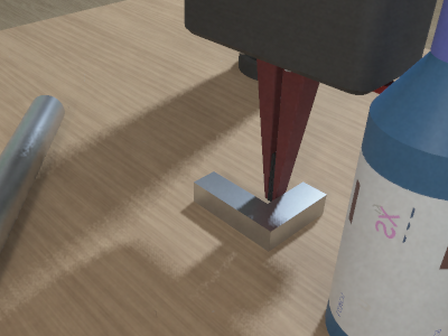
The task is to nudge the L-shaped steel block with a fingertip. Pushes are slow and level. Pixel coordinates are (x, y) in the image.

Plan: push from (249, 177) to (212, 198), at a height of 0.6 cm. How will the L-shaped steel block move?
It slides, and turns counterclockwise by about 20° (seen from above).
